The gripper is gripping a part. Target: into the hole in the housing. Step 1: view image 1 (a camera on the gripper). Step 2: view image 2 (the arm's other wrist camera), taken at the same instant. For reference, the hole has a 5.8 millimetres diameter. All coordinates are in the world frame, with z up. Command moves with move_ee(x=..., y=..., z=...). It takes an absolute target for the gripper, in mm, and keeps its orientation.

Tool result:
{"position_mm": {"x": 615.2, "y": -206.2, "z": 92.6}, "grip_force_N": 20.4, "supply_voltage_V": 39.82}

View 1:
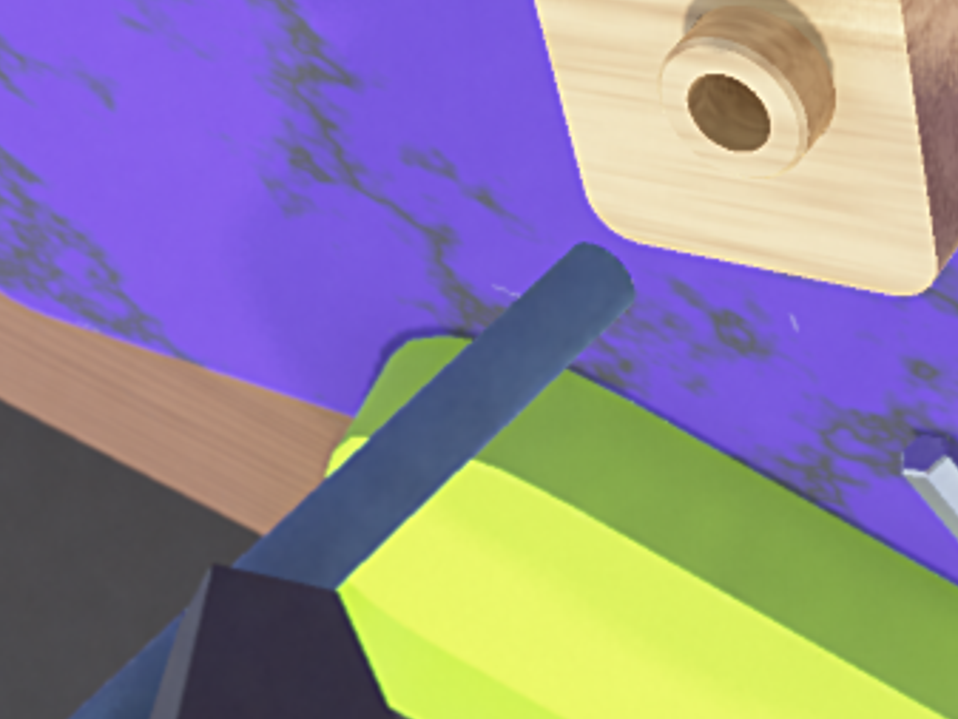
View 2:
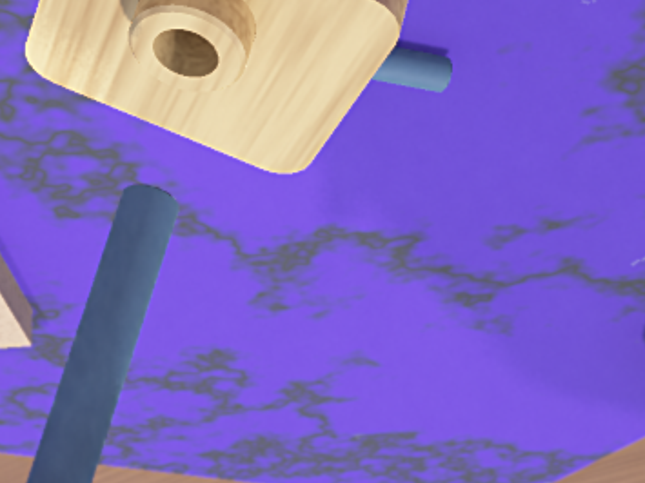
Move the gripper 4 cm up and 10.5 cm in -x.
move_ee(x=510.2, y=-206.2, z=132.6)
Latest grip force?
20.4 N
